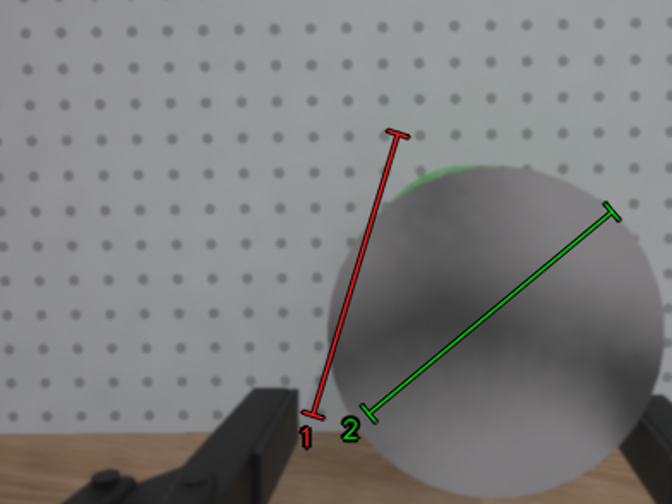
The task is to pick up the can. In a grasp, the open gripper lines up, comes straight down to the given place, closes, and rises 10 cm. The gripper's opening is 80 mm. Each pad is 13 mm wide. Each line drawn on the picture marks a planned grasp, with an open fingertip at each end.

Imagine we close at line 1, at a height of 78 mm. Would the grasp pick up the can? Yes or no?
No
